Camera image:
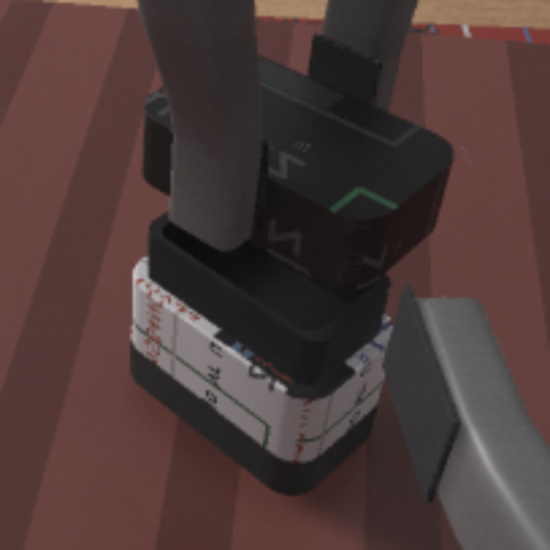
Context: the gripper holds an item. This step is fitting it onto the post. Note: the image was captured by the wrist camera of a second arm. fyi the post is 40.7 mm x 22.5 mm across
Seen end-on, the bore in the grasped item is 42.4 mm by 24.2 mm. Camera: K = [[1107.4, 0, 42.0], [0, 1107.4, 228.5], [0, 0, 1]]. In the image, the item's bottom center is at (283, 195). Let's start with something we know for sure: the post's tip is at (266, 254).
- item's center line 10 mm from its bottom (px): (290, 147)
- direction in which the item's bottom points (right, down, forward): [0.02, 0.77, 0.64]
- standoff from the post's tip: 15 mm
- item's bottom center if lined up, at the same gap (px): (274, 191)
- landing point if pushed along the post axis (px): (274, 258)
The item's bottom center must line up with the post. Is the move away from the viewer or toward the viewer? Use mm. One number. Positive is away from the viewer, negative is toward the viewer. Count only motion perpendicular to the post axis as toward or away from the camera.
+1
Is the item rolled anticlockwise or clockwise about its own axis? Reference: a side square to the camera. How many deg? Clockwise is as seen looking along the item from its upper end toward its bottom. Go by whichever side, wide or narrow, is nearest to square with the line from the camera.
31.3° clockwise
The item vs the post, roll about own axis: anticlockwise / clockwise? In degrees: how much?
2.8° anticlockwise
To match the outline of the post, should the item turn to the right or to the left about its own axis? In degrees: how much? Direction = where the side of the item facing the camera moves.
2.8° left
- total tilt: 2.2°
